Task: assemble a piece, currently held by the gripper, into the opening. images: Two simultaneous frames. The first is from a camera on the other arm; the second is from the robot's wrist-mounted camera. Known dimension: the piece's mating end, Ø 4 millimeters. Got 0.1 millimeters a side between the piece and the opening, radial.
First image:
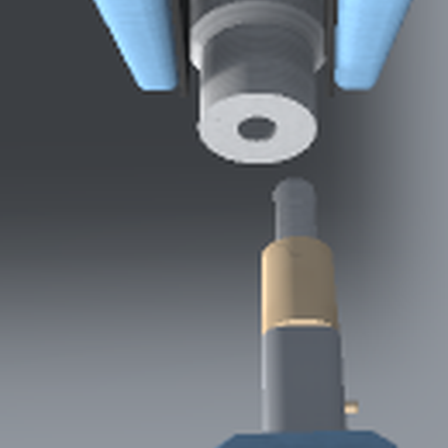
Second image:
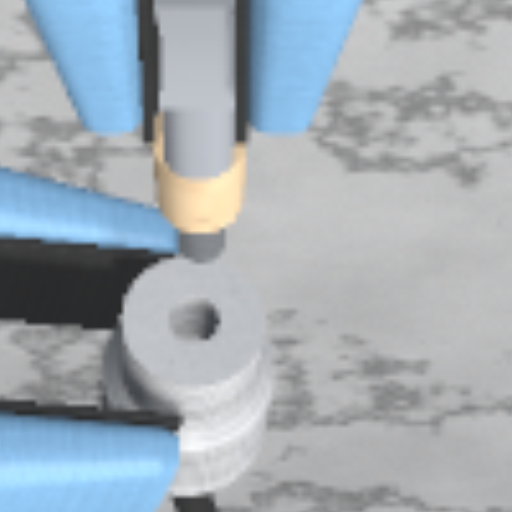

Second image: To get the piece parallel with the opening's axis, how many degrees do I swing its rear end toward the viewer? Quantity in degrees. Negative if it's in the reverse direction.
1

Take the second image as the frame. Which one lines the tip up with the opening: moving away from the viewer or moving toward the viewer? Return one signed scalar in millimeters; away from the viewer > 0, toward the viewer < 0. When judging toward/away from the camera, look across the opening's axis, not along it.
-3.7

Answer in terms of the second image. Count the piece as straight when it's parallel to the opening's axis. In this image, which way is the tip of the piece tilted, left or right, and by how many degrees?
Right, 3 degrees

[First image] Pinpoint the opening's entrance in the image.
(257, 129)

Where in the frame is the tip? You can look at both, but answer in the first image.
(294, 190)

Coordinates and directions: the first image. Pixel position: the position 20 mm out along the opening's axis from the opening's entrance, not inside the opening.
(257, 296)

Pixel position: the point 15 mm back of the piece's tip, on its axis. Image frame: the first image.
(299, 315)

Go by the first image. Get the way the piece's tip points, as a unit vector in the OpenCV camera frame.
[-0.04, -0.76, 0.65]

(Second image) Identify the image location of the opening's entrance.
(193, 320)

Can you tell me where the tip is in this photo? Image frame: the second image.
(201, 242)

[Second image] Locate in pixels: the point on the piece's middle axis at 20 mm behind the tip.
(198, 123)

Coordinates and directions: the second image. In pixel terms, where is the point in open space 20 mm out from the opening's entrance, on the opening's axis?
(204, 216)

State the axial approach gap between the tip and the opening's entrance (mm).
7.5

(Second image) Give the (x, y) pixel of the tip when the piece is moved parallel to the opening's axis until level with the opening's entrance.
(197, 280)

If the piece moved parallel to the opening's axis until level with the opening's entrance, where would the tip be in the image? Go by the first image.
(293, 130)

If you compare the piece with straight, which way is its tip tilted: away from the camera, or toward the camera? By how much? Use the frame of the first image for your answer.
Away from the camera, 3 degrees

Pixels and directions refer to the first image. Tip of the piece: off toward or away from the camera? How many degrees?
Away, 3°
